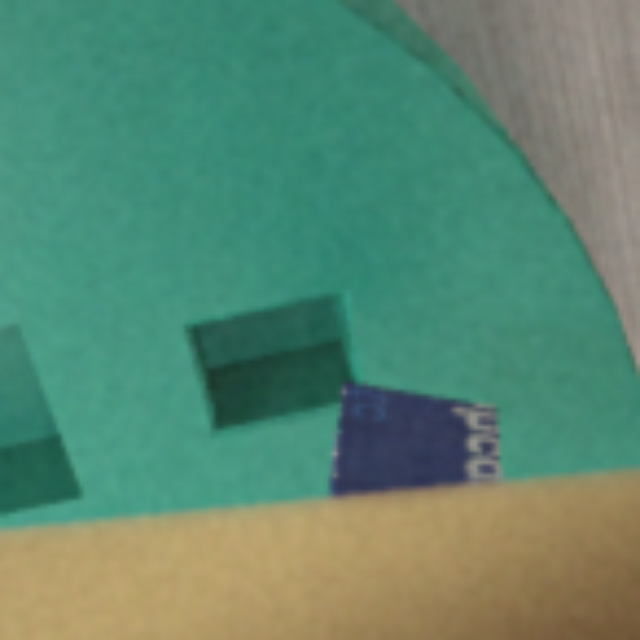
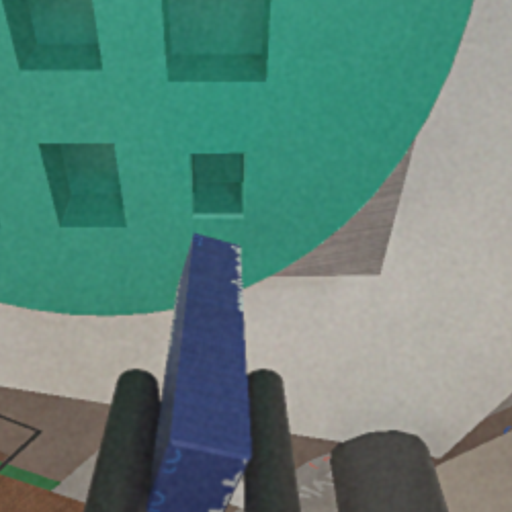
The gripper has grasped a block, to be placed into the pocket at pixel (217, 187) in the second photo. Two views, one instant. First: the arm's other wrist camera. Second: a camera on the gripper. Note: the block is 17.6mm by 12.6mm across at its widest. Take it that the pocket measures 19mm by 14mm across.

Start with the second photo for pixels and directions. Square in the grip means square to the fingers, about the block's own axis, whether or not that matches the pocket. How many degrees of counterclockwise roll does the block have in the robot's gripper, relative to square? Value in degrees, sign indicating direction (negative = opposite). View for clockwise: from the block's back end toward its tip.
-17.0
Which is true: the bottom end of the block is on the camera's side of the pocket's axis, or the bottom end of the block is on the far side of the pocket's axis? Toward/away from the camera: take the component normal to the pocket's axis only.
Far side
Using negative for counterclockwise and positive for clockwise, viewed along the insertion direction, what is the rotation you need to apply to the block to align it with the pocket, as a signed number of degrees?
-17.0°
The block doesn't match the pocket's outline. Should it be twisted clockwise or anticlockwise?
anticlockwise
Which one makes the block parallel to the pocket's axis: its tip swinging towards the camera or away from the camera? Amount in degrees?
11.9 degrees towards
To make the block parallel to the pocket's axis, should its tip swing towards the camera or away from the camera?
Towards
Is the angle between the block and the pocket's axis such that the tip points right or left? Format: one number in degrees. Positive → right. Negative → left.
1.0
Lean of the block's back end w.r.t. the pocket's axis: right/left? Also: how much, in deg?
1.0 degrees left
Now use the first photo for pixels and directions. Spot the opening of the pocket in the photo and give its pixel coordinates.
(278, 366)
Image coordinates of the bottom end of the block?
(411, 440)
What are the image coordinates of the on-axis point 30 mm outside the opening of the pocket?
(309, 496)
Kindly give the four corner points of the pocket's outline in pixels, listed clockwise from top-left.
(190, 328), (343, 295), (361, 402), (218, 433)
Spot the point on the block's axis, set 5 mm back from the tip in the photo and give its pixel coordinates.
(410, 464)
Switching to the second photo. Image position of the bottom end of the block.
(207, 266)
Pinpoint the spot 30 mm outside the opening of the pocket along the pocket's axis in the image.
(218, 255)
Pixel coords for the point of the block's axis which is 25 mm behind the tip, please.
(205, 317)
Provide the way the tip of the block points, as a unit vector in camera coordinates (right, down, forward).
[0.00, -0.53, 0.85]
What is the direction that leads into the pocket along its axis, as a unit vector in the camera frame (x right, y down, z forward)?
[-0.01, -0.70, 0.72]
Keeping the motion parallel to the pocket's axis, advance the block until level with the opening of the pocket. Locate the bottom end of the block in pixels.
(208, 226)
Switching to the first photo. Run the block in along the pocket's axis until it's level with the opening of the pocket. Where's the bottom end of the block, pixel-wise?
(384, 366)
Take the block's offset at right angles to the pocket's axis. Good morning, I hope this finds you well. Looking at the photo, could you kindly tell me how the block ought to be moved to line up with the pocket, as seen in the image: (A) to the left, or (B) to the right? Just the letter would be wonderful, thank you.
A
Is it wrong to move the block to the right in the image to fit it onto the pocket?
Yes
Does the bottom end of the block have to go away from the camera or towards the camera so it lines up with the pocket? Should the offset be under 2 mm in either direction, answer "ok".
Towards
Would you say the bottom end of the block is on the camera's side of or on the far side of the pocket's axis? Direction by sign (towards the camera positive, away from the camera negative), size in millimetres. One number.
-4.3
